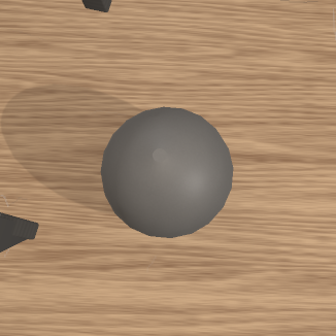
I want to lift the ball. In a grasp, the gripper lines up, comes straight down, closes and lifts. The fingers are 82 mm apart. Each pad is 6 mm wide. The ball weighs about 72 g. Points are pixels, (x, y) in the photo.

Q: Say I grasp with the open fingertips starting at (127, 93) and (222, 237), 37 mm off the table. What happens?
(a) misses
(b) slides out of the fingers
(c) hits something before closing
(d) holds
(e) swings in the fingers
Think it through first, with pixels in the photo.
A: Way in: clear.
The fingers overlap it by 25 mm from their tips.
Width at the pads: 58 mm
Once gripped, the pads press on it about 10° from head-on.
Weight: about 72 g
Center of mass: (168, 173), 5 mm horizontally from the middle of where it's gripped
The pads can hold that.
Answer: d
